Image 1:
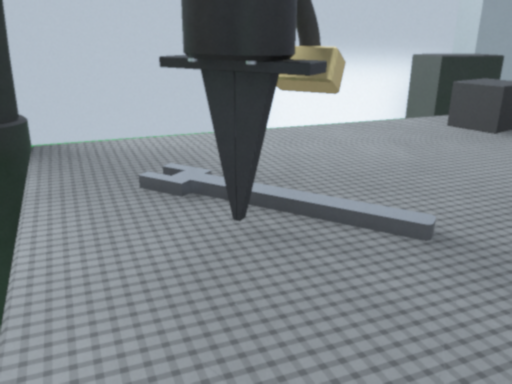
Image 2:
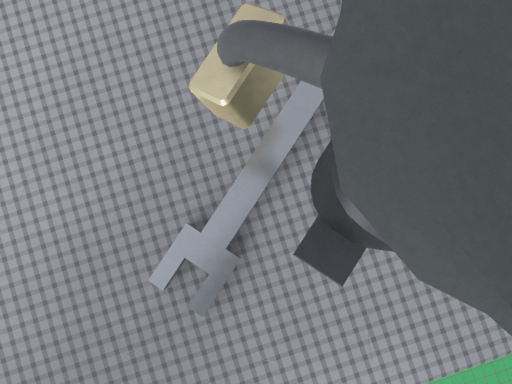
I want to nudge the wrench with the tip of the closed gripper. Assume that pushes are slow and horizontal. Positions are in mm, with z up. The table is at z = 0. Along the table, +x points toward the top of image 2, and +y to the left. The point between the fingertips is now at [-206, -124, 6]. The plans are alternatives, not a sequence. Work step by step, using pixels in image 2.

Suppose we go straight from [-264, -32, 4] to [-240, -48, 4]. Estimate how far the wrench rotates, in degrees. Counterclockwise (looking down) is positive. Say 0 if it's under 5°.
Center of mass: [263, 165]
Path: [181, 292] to [207, 251]
The line of the push goes through the center of mass.
That leaves almost no lever to turn it.
Answer: 0

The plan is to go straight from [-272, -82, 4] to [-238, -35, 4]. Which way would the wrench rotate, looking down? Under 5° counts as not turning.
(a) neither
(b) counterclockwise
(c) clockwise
Center of mass: [263, 165]
Path: [265, 307] to [186, 248]
Looking along the push, its line passes 67 mm left of the center of mass.
Pushing on the left turns it clockwise.
Answer: c

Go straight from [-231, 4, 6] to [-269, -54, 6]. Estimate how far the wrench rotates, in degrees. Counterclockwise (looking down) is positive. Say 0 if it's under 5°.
Center of mass: [263, 165]
Path: [119, 237] to [217, 302]
Looking along the push, its line passes 82 mm right of the center of mass.
Pushing on the right turns it counterclockwise.
Answer: 19

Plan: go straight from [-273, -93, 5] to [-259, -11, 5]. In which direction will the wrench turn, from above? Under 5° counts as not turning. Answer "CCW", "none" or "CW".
Center of mass: [263, 165]
Path: [285, 308] to [144, 284]
Looking along the push, its line passes 81 mm left of the center of mass.
Pushing on the left turns it clockwise.
Answer: CW

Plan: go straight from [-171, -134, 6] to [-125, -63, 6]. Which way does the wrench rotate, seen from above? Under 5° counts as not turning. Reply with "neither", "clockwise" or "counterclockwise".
Center of mass: [263, 165]
Path: [352, 135] to [234, 61]
Looking along the push, its line passes 44 mm right of the center of mass.
Pushing on the right turns it counterclockwise.
Answer: counterclockwise

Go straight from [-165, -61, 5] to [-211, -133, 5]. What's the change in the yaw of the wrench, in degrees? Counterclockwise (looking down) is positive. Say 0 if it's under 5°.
Center of mass: [263, 165]
Path: [231, 125] to [352, 203]
Looking along the push, its line passes 10 mm left of the center of mass.
Pushing on the left turns it clockwise.
Answer: -36
